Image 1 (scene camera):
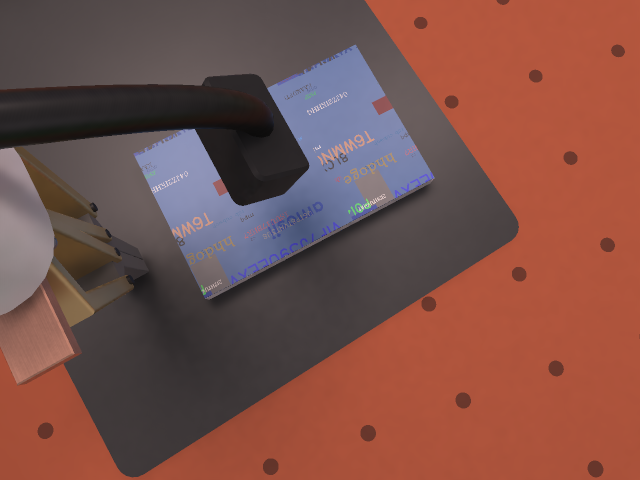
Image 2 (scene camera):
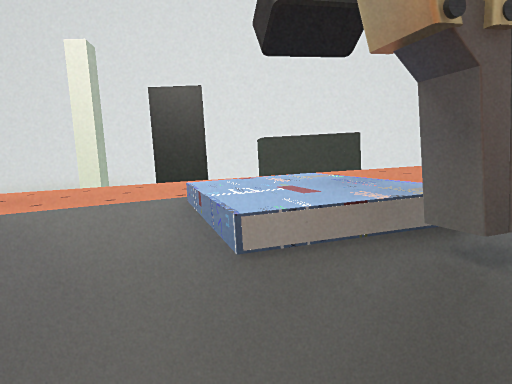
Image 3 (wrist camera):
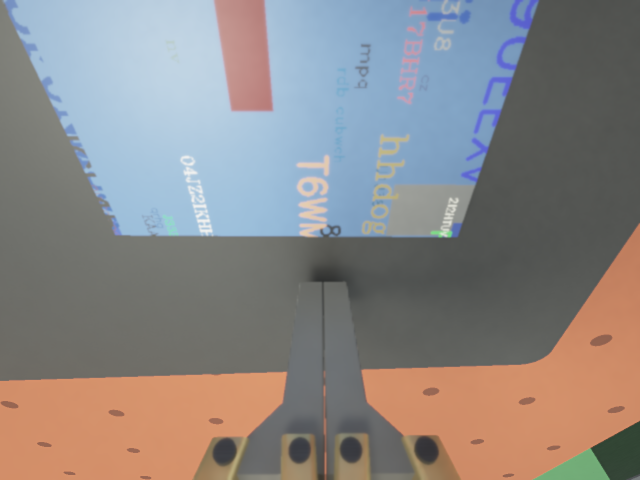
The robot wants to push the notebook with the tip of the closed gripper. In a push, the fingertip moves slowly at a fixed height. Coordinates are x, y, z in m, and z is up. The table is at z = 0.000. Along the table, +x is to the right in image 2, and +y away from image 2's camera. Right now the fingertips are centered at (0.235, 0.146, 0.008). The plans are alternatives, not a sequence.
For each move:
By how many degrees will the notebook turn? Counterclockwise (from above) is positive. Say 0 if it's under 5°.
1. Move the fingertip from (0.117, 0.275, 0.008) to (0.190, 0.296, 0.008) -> -33
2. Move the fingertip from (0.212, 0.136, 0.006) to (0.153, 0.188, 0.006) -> -22
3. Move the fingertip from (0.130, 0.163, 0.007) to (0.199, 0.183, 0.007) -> 21
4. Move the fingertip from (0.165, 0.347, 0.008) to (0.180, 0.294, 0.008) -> 0
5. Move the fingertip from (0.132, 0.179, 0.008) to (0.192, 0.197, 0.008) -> 20
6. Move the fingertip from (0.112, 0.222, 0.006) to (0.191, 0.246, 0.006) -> 0
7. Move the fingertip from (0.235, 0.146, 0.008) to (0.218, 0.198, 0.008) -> 0
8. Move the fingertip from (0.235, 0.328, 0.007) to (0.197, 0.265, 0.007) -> 14
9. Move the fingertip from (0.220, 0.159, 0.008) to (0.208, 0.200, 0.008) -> 0
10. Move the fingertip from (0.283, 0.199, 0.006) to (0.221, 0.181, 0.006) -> -23
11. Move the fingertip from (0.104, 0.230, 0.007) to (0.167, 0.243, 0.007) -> 0
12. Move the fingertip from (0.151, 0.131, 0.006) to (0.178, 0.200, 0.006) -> 13
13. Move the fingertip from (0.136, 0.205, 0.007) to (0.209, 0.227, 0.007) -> 24
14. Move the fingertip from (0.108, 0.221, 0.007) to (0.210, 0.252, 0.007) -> 0
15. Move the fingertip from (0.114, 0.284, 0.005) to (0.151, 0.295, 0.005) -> -14
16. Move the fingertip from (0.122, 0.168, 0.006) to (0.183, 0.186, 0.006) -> 14
